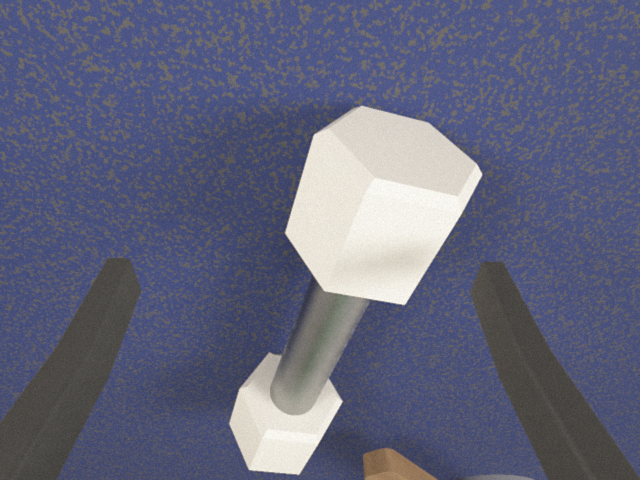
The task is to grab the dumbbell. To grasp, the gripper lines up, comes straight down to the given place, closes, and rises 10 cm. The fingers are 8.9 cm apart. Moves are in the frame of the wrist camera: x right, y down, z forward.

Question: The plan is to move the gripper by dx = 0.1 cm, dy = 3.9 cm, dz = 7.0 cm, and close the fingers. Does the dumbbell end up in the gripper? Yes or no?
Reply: No

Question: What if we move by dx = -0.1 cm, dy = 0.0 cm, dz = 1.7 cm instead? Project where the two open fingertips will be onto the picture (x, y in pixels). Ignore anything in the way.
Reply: (156, 271) and (451, 273)

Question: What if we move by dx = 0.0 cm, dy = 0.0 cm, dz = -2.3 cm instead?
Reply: (90, 284) and (512, 287)
